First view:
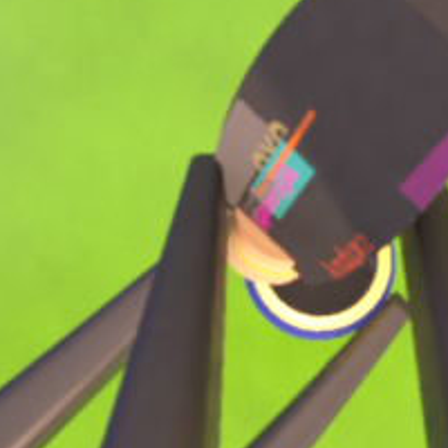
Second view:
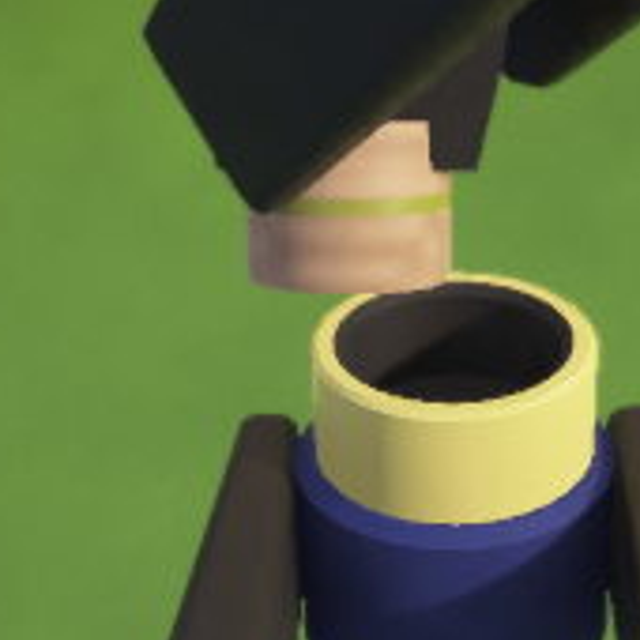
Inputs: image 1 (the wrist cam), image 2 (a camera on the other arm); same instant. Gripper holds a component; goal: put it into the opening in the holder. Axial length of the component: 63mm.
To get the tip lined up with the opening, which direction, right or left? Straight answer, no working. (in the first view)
right
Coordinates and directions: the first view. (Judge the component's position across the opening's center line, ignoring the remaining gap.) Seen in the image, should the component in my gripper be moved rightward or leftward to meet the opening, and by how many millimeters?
Rightward, 6.9 mm
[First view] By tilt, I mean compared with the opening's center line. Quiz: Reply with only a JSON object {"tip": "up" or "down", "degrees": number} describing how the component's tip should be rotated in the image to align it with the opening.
{"tip": "up", "degrees": 13}
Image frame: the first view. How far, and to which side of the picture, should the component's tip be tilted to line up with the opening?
15° to the right
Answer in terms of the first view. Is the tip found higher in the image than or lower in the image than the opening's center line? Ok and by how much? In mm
higher, 2.3 mm
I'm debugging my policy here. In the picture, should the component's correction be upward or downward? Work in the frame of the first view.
Downward
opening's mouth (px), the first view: (320, 258)
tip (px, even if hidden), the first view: (267, 238)
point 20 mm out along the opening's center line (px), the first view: (324, 246)
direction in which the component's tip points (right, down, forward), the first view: [-0.19, 0.48, 0.86]
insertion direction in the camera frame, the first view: [0.07, 0.27, 0.96]
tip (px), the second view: (347, 279)
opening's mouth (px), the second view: (453, 339)
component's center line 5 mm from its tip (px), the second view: (348, 199)
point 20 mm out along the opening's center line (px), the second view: (449, 53)
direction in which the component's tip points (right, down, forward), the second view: [0.00, 1.00, 0.08]
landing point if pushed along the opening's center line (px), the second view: (351, 366)
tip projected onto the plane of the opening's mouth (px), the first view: (268, 242)
